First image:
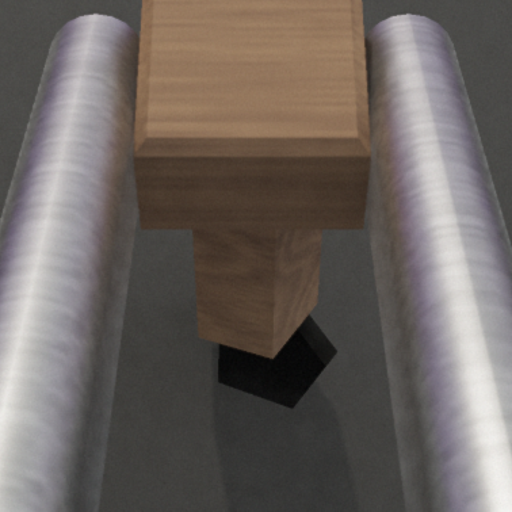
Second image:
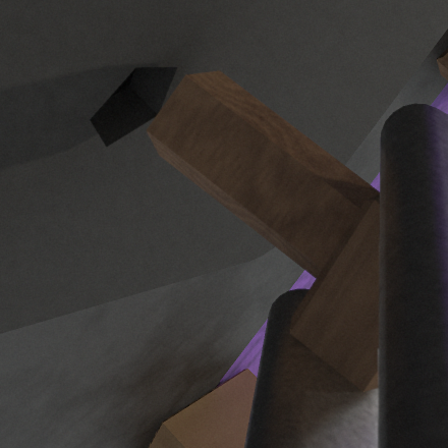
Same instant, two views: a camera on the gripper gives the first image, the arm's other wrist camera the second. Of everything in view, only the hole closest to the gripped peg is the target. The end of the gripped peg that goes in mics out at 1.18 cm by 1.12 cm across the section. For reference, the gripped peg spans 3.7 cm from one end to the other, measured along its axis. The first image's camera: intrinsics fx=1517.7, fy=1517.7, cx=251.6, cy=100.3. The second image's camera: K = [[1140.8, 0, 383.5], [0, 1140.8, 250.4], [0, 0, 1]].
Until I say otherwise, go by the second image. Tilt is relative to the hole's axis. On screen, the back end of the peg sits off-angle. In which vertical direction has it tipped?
Up
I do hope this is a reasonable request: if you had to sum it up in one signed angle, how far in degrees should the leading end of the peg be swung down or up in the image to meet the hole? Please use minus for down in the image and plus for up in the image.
+7°
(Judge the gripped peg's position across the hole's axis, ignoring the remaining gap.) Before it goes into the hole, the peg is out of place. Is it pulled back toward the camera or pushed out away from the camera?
Pushed out
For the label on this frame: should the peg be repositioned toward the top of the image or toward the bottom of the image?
Bottom
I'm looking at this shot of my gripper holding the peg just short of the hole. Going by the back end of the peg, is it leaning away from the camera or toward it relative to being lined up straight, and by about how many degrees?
Away from the camera, 2°
